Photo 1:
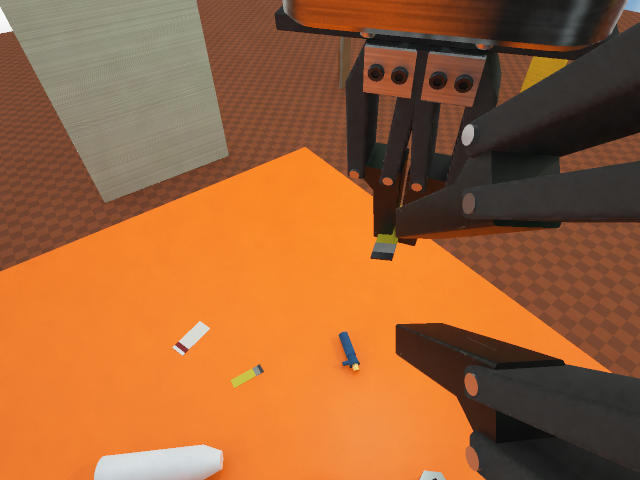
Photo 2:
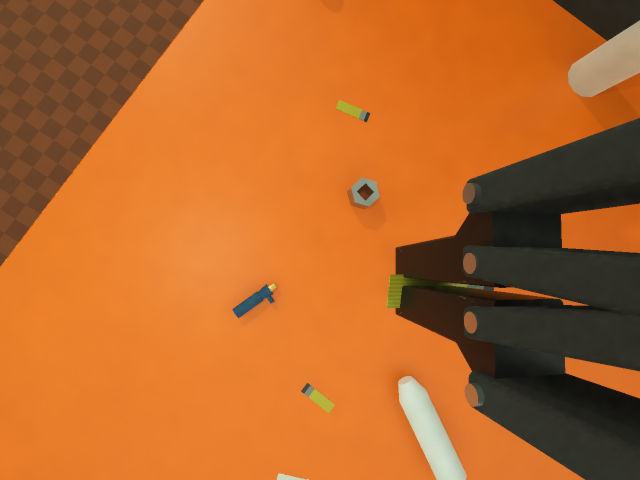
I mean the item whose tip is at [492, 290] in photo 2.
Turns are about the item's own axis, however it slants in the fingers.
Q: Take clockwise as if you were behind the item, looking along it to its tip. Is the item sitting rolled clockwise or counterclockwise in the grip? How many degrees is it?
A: 14.4° clockwise
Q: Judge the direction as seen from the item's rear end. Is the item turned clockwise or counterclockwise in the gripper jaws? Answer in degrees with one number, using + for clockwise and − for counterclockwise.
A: 14.4
